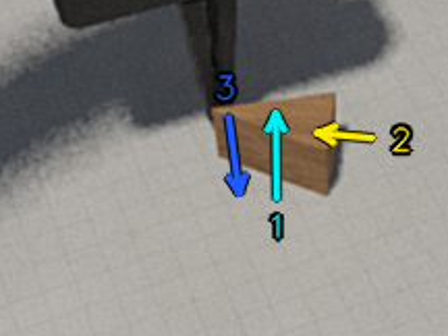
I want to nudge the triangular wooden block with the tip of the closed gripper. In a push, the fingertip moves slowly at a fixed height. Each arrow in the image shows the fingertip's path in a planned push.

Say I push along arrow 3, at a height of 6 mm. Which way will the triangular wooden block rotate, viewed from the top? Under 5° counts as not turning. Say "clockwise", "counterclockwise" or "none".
counterclockwise
